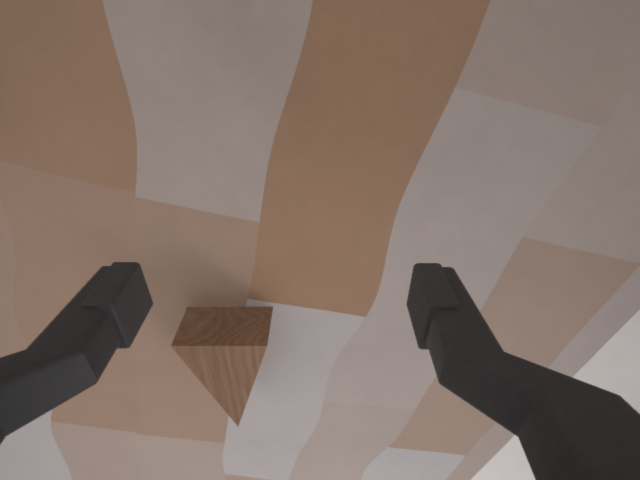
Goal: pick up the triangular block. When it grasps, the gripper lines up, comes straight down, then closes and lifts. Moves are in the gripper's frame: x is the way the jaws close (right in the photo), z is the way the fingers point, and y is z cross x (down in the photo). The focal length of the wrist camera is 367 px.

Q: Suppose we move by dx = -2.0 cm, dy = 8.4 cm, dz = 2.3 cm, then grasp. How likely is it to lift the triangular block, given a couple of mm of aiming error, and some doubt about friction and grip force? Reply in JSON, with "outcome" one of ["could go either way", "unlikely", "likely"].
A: {"outcome": "likely"}

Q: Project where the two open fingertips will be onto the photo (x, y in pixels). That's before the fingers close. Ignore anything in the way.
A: [172, 399] and [324, 399]

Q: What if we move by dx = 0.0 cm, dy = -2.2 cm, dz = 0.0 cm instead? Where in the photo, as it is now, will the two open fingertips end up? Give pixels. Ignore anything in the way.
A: [120, 203] and [424, 204]

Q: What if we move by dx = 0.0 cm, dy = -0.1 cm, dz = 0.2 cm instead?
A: [149, 275] and [408, 276]

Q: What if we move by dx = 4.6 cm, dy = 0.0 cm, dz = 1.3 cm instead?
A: [331, 253] and [565, 254]
